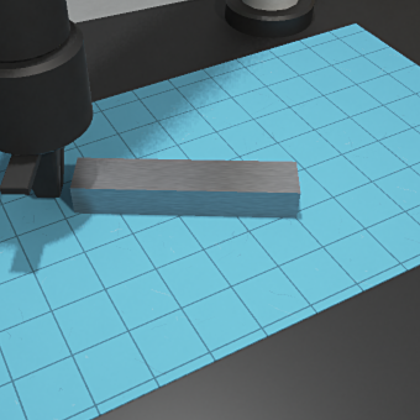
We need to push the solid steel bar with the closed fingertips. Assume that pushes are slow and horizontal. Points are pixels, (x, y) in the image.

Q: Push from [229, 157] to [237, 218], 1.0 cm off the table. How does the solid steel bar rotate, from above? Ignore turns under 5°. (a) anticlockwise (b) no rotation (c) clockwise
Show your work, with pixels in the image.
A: In the image, it goes mostly down.
The center of mass is at [185, 187].
The push's line passes right of the center of mass.
Pushing down, right of the center of mass, turns it clockwise.
Answer: c
